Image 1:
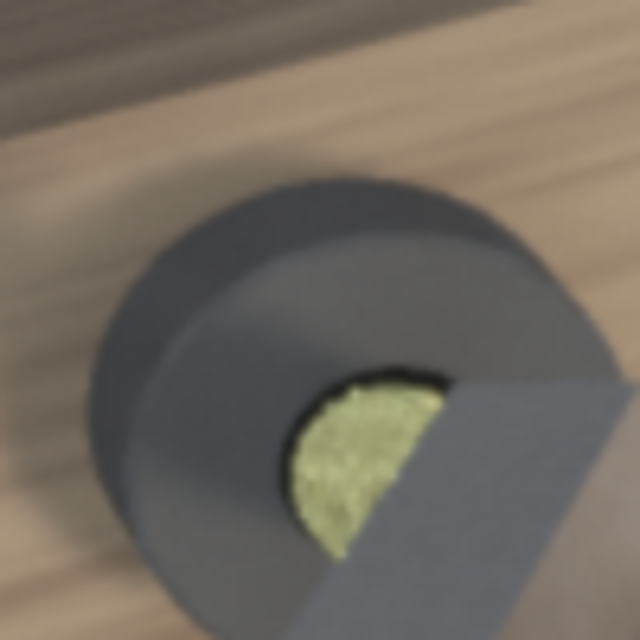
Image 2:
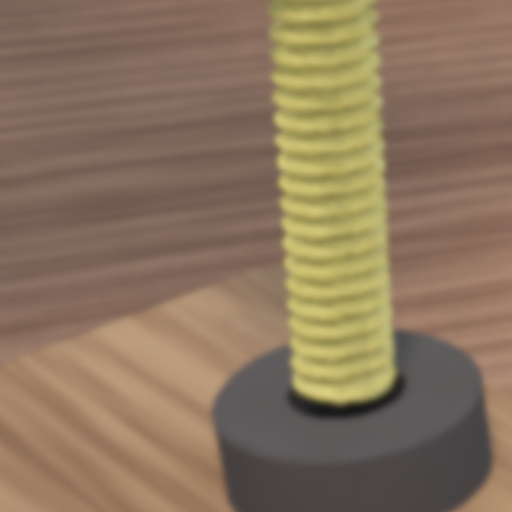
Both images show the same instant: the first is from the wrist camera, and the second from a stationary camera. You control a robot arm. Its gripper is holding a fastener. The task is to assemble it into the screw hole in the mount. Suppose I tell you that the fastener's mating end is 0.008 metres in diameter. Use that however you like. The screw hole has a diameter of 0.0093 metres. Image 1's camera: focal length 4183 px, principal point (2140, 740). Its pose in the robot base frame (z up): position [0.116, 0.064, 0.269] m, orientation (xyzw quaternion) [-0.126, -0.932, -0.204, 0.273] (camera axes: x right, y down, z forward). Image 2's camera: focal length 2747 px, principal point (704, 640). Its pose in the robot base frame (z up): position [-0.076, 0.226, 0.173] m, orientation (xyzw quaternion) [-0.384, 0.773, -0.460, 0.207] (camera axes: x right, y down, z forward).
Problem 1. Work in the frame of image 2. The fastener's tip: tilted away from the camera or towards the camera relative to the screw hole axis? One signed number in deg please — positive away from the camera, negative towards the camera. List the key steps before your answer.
If it were straight, the fastener would be seen about 62° from end-on
It's seen about 65° from end-on
Its tail end leans 65 - 62 = 3° away from the camera, so its tip points towards the camera
=> -3
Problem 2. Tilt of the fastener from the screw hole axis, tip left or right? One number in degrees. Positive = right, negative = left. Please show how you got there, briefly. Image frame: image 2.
Tip at (344, 382)
20 mm back along its center line: (330, 135)
If it were straight, that would be at (305, 141)
The difference has a component of 25.3 px right
At about 13.72 px/mm, that's 25.3 / 13.72 = 1.8 mm
Its tail end leans asin(1.8 / 20) = 5° that way, so its tip points left
=> -5
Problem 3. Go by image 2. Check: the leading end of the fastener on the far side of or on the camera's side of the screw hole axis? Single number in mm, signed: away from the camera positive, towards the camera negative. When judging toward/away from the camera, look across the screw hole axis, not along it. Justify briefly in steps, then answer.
Image 2: tip at (344, 382), screw hole at (346, 389)
Image 1: tip at (386, 471), screw hole at (391, 465)
Let g be the gap along the axis, d the offset away from image 2's camera, and s the offset to the right in image 2
s ≈ -0.1 mm
In image 2 it looks 0.6 mm out along the axis: 0.88 g + 0.47 d = 0.6
In image 1 it looks 0.1 mm out along the axis: 0.45 g - 0.62 d - 0.64 s = 0.1
Solving: g = 0.5 mm, d = 0.3 mm
=> 0.3
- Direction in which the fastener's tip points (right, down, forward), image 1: [-0.57, -0.33, 0.75]
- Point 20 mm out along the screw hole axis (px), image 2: (308, 149)
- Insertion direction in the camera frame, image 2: [0.07, 0.83, 0.56]
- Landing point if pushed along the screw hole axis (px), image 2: (345, 388)
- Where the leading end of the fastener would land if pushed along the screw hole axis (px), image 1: (383, 467)
